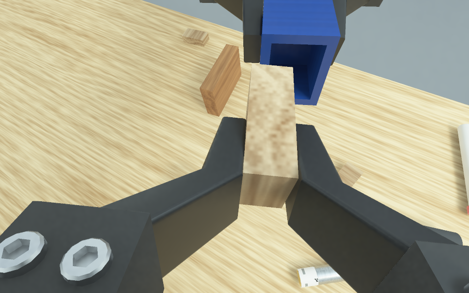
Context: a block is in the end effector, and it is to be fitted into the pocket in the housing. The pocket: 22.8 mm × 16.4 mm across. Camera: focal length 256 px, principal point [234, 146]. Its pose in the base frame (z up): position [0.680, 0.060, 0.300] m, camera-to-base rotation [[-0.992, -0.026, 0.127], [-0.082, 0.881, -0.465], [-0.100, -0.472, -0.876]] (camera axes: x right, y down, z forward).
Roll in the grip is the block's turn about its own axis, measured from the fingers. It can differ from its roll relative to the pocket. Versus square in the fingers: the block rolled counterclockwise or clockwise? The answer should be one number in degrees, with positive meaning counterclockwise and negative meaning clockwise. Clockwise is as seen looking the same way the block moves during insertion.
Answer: 0
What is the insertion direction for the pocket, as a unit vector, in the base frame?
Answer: [0.00, -1.00, -0.10]
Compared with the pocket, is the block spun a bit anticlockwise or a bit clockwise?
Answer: clockwise
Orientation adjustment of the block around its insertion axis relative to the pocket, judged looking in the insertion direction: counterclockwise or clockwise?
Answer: counterclockwise
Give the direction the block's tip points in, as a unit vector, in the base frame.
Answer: [0.00, -1.00, -0.10]
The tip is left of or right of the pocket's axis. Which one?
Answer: Left
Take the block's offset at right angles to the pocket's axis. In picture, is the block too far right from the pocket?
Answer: No
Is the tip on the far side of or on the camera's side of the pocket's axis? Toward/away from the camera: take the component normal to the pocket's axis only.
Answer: Camera's side
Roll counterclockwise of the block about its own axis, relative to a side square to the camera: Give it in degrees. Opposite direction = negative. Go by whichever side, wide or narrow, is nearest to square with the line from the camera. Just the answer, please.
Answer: -7
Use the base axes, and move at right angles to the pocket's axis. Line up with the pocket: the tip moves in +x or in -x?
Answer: -x
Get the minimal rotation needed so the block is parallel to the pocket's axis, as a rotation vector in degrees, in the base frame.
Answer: [0, 0, 0]
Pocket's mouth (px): [292, 74]
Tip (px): [267, 88]
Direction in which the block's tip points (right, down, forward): [0.09, -0.83, 0.55]
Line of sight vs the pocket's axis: 41 degrees
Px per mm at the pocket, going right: 3.1
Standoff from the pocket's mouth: 9.6 mm
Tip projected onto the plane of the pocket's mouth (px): [268, 68]
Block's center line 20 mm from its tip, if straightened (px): [266, 141]
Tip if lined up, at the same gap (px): [293, 95]
